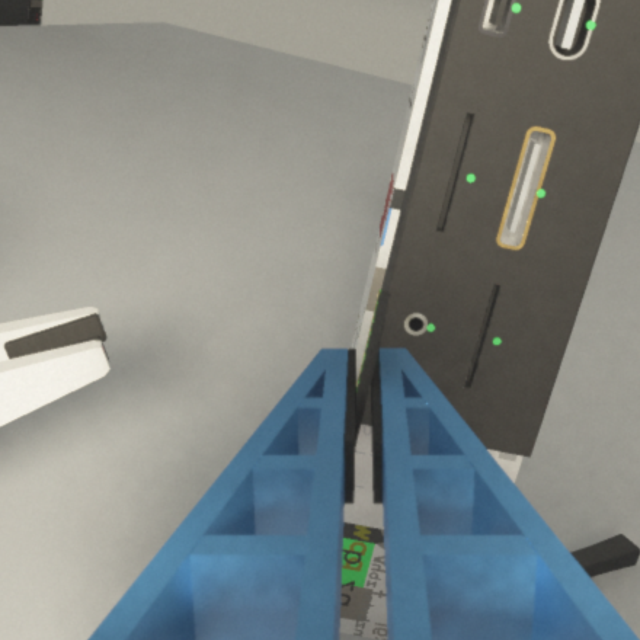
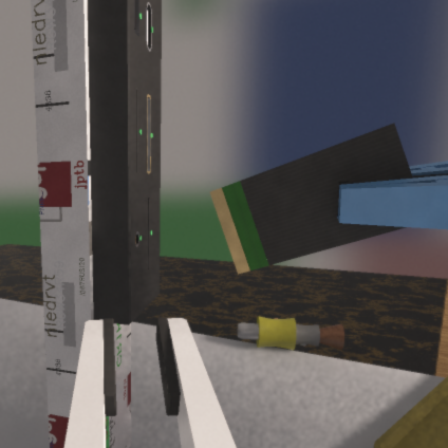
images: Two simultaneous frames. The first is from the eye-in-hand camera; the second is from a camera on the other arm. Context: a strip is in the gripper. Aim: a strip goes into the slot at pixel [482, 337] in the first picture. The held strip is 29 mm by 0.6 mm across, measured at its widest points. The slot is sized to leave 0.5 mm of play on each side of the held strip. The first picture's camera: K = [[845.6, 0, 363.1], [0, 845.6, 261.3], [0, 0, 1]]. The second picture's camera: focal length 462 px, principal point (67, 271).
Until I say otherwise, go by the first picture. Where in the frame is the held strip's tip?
(365, 353)
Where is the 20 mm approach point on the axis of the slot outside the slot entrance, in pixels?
(492, 372)
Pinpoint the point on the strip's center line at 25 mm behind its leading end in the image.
(367, 365)
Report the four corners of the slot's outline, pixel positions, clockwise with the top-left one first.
(494, 284), (500, 286), (470, 388), (464, 387)
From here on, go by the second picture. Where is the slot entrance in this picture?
(148, 233)
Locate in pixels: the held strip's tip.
(224, 233)
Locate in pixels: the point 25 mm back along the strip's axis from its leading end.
(304, 206)
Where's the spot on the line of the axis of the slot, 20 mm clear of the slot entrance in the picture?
(196, 234)
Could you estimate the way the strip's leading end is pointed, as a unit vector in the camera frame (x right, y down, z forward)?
[-0.82, 0.28, 0.49]
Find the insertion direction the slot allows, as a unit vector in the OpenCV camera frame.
[-0.91, -0.05, 0.40]
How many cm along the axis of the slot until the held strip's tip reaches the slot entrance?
3.37 cm
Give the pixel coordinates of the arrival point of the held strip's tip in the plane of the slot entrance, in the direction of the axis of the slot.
(126, 231)
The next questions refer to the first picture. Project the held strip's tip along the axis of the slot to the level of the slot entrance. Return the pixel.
(366, 296)
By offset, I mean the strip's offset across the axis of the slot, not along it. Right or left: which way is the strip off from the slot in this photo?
It's off to the left.
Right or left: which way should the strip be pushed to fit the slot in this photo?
It should be pushed to the right.
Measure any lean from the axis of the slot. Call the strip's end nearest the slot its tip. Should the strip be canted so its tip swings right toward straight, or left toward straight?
Right
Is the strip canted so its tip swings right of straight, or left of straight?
Left
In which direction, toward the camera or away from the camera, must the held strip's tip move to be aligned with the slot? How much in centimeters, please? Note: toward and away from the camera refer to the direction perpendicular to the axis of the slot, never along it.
1.62 cm away
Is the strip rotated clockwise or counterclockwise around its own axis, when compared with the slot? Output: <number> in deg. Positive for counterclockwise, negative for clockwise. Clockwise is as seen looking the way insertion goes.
-1.1
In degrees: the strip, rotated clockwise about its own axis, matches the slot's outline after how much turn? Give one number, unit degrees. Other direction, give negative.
-1.1
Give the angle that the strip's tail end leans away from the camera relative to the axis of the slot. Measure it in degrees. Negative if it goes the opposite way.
-20.0
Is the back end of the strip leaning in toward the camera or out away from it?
toward
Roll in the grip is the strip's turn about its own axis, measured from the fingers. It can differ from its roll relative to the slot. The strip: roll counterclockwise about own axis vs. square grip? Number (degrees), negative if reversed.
-13.4
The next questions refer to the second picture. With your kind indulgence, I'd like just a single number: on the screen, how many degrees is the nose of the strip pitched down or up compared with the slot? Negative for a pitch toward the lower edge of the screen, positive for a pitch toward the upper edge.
-19.7°
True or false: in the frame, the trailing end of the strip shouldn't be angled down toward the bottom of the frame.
False
